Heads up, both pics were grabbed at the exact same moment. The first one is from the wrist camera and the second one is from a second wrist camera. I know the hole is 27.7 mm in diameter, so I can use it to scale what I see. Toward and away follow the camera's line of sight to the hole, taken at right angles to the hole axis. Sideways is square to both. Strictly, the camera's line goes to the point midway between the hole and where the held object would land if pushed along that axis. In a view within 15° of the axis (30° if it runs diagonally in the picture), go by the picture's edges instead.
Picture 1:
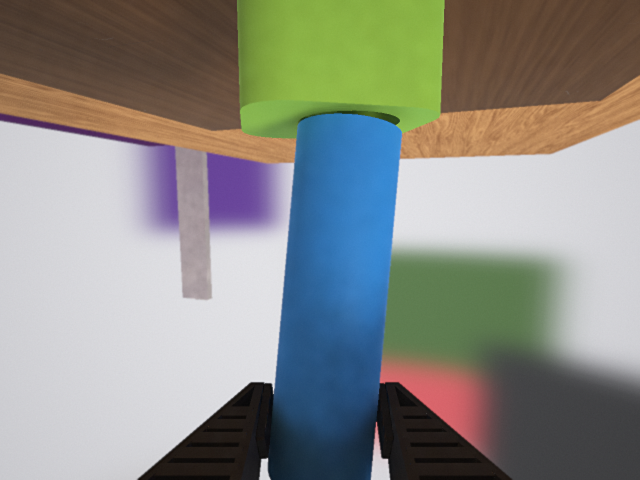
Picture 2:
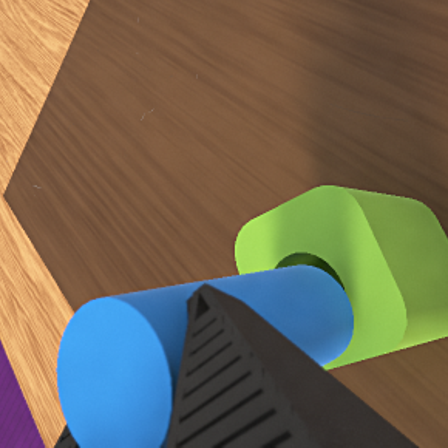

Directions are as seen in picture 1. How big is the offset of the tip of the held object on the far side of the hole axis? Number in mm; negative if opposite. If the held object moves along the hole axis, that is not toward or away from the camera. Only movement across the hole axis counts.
-4.3
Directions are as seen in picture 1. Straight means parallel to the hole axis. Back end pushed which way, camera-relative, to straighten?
Away from the camera.
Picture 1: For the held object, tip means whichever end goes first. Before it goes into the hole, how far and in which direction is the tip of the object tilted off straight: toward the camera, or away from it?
7° away from the camera
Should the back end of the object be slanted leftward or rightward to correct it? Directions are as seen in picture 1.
It should be slanted rightward.
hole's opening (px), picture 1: (348, 122)
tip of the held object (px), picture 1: (349, 132)
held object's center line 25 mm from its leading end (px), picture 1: (340, 226)
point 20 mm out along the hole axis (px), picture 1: (348, 196)
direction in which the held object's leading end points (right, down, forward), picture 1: [0.09, -1.00, 0.00]
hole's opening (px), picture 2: (305, 299)
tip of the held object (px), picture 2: (307, 312)
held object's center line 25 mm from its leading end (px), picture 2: (270, 325)
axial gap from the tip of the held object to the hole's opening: 3.3 mm
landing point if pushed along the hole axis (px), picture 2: (313, 312)
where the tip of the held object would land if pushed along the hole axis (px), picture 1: (349, 119)
